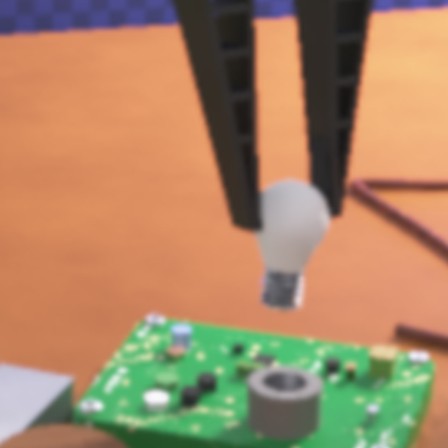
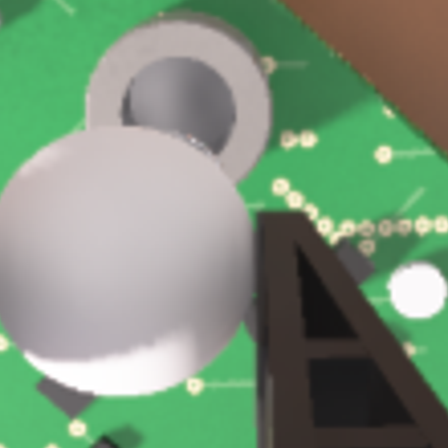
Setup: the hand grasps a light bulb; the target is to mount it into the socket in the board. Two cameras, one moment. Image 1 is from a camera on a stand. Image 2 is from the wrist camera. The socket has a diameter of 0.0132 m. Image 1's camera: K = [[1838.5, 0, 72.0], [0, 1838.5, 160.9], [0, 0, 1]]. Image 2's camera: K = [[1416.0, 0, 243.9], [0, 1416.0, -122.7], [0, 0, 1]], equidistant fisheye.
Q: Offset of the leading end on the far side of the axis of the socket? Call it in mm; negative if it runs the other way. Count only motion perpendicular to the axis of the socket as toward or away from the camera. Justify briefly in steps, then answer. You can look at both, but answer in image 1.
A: Leading end at x=280, y=304, socket at x=284, y=381
Gap along the axis ≈ 22.9 mm
Pushed straight in, it lands at x=277, y=376
Its miss has a component of 5.1 px to the far side
Scale that way ≈ 1.53 px/mm
Offset = 5.1 / 1.53 = 3.3 mm
Final answer: 3.3

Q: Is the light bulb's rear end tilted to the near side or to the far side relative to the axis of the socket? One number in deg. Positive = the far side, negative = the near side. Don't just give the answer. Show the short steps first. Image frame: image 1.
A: If it were straight, the light bulb would be seen about 66° from end-on
It's seen about 71° from end-on
Its rear end leans 71 - 66 = 5° to the far side, so its leading end points to the near side
Final answer: 5

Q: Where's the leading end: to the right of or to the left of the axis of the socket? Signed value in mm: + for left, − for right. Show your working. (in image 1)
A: Leading end at x=280, y=304, socket at x=284, y=381
Gap along the axis ≈ 22.9 mm
Pushed straight in, it lands at x=277, y=376
Its miss has a component of 7.8 px left
Scale that way ≈ 3.48 px/mm
Offset = 7.8 / 3.48 = 2.2 mm
Final answer: 2.2

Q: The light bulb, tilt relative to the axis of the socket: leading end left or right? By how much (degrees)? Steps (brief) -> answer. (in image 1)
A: Leading end at x=280, y=304
30 mm back along its center line: x=291, y=204
If it were straight, that would be at x=283, y=206
The difference has a component of 7.4 px right
At about 3.58 px/mm, that's 7.4 / 3.58 = 2.1 mm
Its rear end leans asin(2.1 / 30) = 4° that way, so its leading end points left
Final answer: Left, 4 degrees
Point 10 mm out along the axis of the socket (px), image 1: x=286, y=350
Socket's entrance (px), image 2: x=178, y=113
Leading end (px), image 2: x=169, y=188
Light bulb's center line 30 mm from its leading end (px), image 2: x=110, y=275
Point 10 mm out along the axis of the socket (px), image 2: x=173, y=127
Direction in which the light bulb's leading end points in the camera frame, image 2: [0.10, -0.01, 0.99]
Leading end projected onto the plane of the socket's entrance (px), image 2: x=180, y=148

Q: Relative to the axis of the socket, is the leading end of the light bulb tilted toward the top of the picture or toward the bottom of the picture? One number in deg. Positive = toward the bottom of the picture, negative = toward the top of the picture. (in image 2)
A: -2

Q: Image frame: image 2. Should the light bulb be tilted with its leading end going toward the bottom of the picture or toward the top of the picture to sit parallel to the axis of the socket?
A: Down
